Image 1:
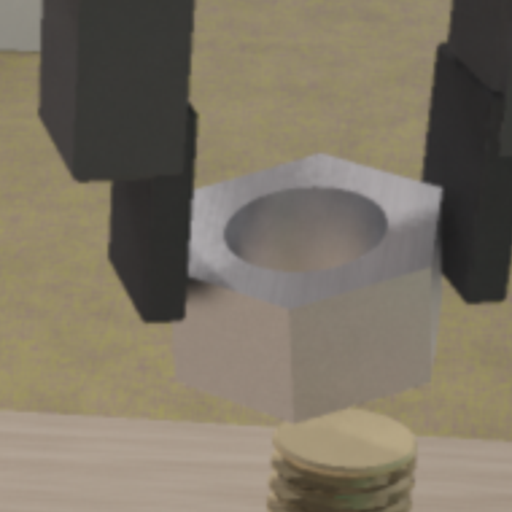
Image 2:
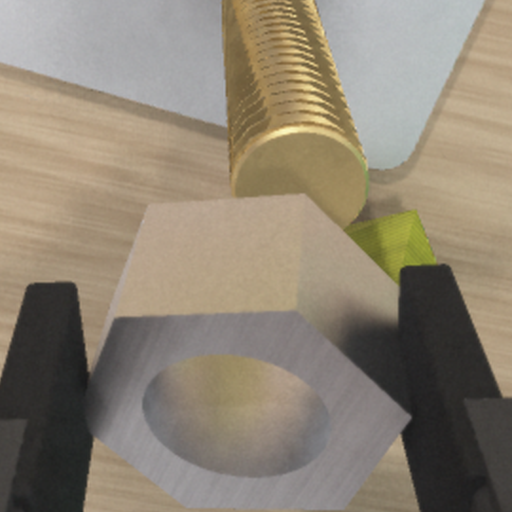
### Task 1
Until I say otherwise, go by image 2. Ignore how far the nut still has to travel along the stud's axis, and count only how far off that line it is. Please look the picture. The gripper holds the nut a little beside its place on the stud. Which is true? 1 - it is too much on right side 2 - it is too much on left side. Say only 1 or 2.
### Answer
2
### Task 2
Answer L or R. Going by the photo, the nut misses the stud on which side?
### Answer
L
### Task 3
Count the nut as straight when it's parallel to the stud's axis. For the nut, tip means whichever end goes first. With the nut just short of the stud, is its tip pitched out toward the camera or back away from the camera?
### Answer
Out toward the camera
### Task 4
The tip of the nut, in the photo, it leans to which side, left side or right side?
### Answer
right
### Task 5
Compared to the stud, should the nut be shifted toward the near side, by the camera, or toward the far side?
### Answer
Toward the near side, 3.9 mm.
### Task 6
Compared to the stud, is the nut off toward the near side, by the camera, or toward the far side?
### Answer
Toward the far side, 3.9 mm.
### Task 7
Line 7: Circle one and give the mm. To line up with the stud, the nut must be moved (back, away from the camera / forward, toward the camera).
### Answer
Forward, toward the camera, 3.9 mm
